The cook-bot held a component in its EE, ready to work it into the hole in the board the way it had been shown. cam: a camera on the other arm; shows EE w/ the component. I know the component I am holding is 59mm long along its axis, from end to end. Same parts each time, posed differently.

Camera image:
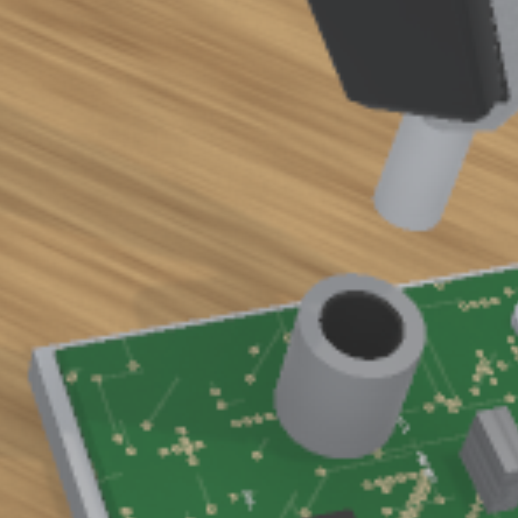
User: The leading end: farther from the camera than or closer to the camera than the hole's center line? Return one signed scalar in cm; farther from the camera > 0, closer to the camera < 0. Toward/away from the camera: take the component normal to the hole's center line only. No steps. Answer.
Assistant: 0.81
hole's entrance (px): (362, 324)
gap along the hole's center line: 1.18 cm

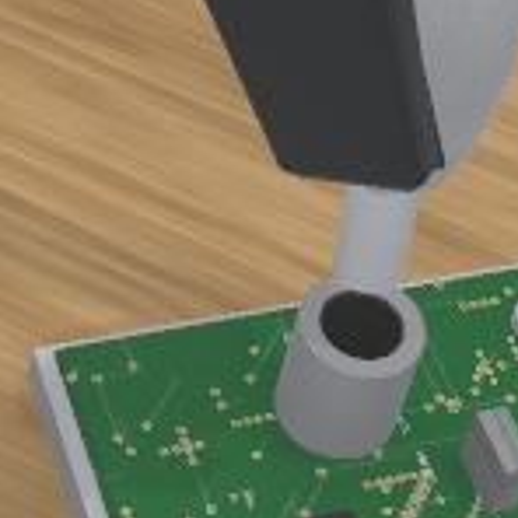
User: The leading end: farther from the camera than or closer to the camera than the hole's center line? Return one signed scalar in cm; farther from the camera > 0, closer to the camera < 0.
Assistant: 0.03
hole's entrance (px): (362, 324)
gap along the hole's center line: 0.85 cm

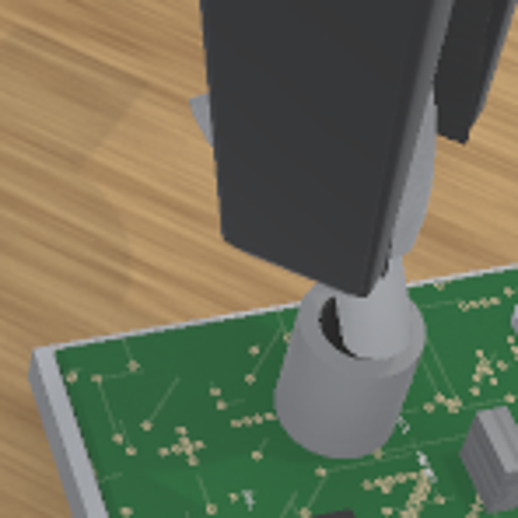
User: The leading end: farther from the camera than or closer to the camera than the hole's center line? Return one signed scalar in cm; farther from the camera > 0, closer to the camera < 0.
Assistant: -0.31
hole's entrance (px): (362, 324)
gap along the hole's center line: 0.28 cm

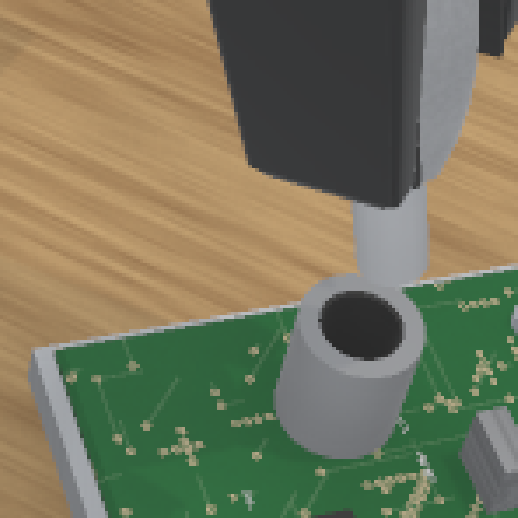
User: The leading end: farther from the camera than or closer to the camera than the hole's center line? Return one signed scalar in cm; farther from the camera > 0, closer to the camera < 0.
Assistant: -0.14
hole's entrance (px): (362, 324)
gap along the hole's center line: 1.34 cm

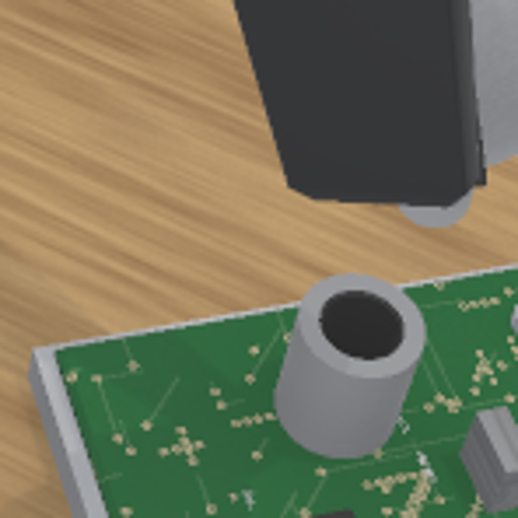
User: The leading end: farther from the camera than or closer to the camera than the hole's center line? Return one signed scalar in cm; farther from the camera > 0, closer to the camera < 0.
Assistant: -0.23
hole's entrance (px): (362, 324)
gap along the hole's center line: 2.64 cm

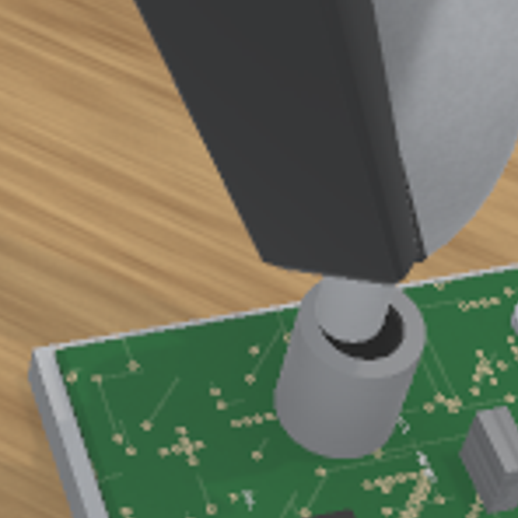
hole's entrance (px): (362, 324)
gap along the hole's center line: 0.14 cm

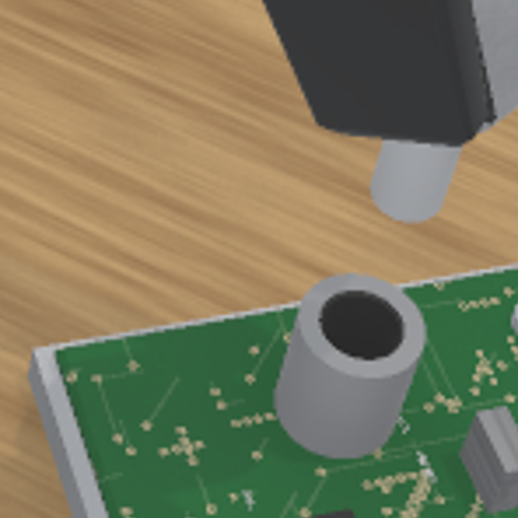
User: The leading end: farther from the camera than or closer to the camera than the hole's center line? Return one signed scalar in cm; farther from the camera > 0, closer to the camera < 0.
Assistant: 0.02
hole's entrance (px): (362, 324)
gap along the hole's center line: 2.24 cm
